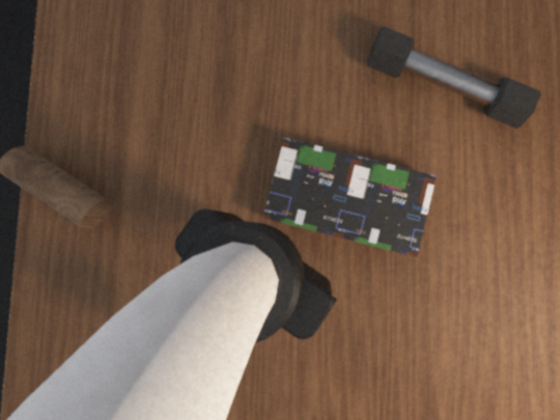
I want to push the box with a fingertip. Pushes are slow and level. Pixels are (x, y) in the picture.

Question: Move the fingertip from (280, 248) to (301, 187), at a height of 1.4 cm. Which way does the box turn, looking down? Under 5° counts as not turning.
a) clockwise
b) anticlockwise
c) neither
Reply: a
